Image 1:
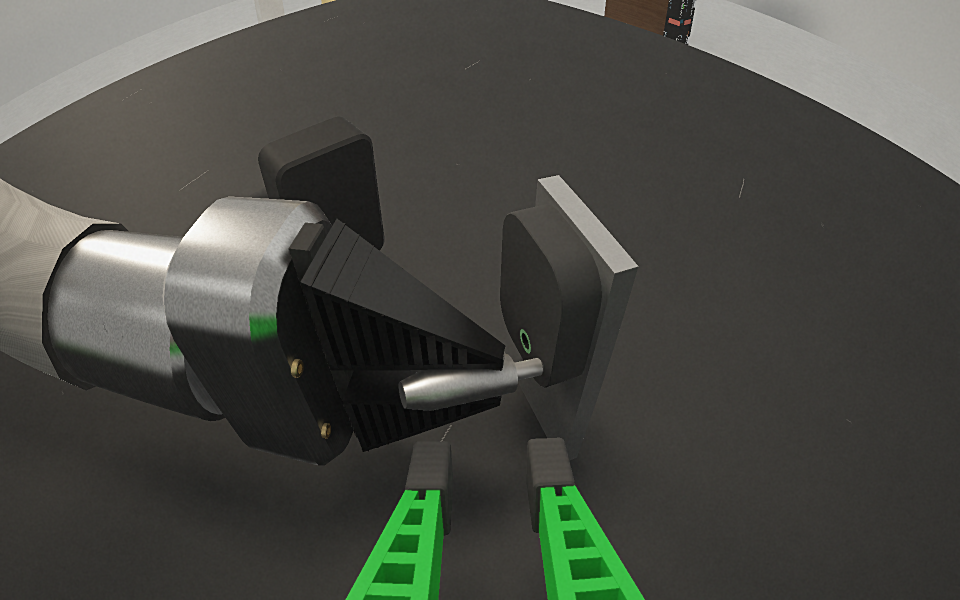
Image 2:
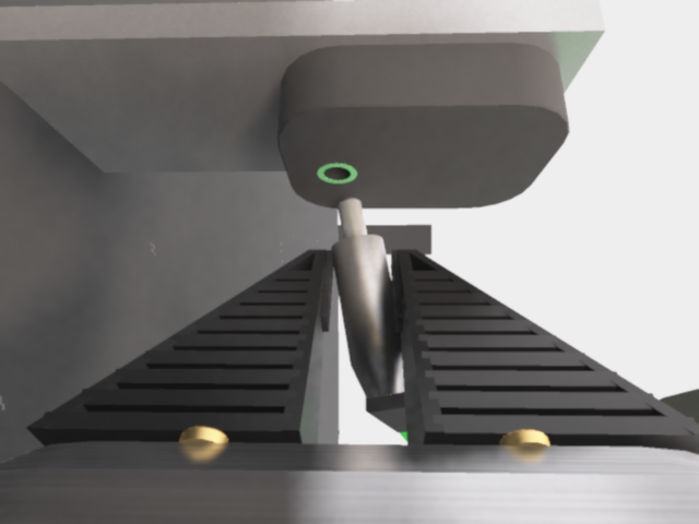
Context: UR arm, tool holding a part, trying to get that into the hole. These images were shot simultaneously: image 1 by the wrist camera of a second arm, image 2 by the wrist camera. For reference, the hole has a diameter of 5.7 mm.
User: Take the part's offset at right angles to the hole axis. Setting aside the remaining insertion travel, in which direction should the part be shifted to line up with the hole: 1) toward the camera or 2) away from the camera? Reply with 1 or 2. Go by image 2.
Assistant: 1

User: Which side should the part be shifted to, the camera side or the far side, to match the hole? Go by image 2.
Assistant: The camera side, 12.0 mm.

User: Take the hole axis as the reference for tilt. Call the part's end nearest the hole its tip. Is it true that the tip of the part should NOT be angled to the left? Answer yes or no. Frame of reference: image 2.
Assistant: yes

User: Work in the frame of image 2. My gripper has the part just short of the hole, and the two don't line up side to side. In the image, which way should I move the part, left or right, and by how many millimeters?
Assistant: Left, 2.6 mm
